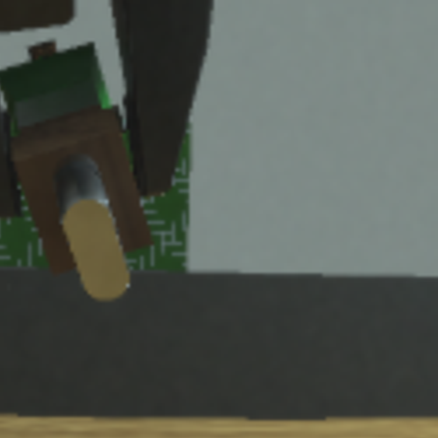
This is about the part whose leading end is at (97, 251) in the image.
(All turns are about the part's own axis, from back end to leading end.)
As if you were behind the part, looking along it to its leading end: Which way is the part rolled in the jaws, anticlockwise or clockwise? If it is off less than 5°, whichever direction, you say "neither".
clockwise
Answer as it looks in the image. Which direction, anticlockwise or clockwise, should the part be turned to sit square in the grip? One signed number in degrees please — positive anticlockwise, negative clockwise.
-10
